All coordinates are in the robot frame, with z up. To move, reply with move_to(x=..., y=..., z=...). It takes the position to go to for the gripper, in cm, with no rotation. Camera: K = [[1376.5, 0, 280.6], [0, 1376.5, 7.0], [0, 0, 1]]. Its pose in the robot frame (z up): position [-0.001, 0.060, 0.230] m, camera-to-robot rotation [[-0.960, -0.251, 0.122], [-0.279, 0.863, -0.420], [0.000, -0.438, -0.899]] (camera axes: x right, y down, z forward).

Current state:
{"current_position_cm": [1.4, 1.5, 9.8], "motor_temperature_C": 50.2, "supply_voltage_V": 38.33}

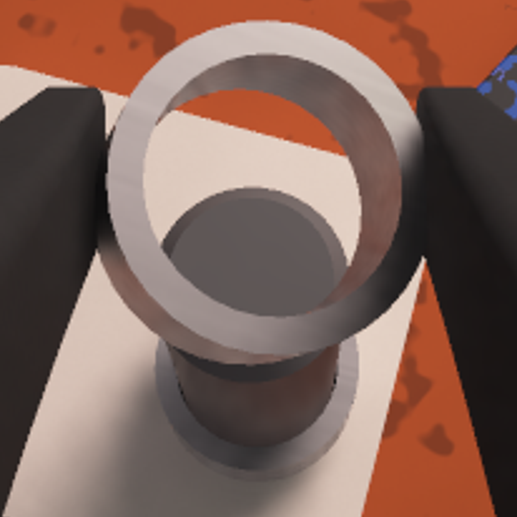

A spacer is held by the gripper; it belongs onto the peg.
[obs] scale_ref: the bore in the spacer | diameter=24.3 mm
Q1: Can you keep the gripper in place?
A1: move_to(x=1.4, y=1.5, z=9.8)
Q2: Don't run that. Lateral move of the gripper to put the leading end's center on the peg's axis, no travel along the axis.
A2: move_to(x=1.4, y=1.5, z=9.8)
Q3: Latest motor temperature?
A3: 50.2 C
